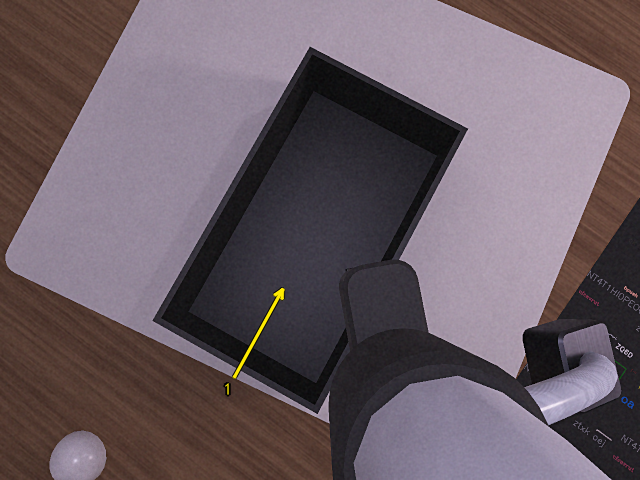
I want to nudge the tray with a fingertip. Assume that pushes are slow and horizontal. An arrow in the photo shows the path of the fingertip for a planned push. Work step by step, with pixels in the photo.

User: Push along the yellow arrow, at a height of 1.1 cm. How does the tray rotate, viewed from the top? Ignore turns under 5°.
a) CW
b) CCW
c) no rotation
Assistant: Center of mass: [314, 229]
Path: [234, 376] to [282, 289]
The line of the push goes through the center of mass.
That leaves almost no lever to turn it.
Answer: c
